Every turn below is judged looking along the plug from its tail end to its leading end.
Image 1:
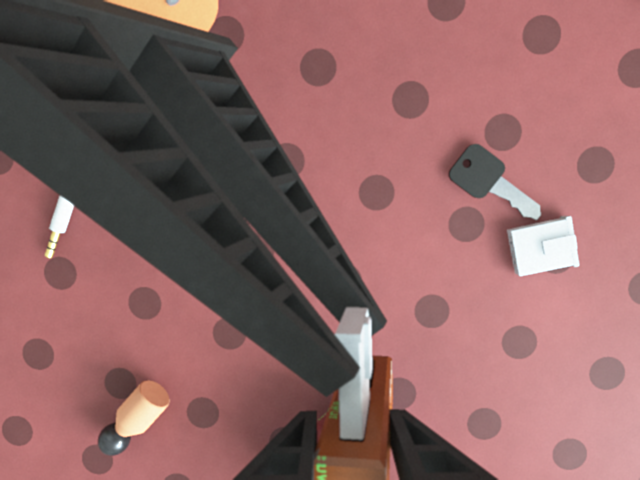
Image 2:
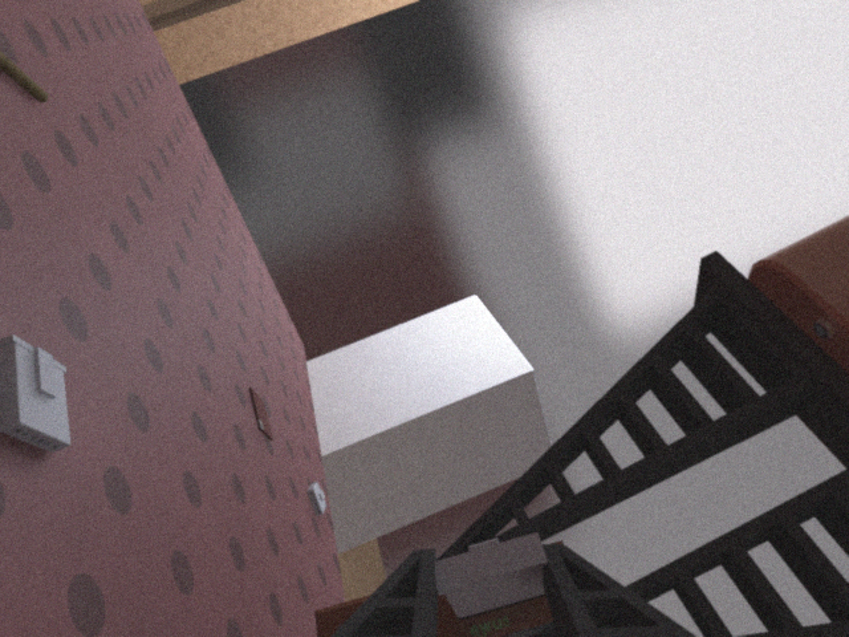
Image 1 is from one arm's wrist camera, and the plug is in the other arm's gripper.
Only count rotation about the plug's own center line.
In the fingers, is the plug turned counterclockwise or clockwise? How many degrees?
Counterclockwise, 11.4°
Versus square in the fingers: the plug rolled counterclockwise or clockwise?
Counterclockwise
